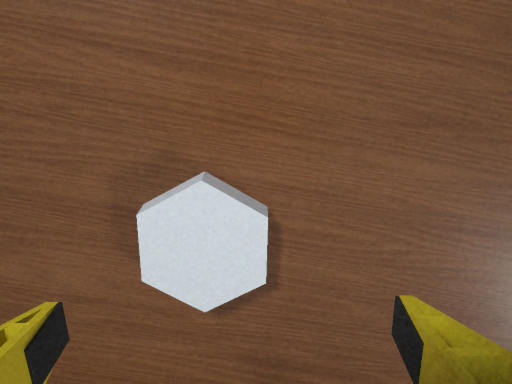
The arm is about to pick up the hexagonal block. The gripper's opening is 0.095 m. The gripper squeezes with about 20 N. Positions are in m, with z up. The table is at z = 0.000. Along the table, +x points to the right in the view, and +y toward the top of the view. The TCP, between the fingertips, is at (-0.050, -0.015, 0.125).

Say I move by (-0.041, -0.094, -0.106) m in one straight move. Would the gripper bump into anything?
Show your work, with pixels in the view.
Path of the gripper's tip: (229, 317) to (173, 340)
Height above the table: 0.125 m to 0.019 m
Nothing is in the way.
Answer: No

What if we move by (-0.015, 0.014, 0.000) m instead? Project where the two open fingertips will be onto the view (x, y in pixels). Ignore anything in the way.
(5, 280) and (344, 273)

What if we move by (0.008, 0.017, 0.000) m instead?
(84, 270) and (427, 264)

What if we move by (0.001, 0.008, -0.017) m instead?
(86, 265) and (383, 260)

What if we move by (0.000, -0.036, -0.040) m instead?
(119, 333) and (354, 329)
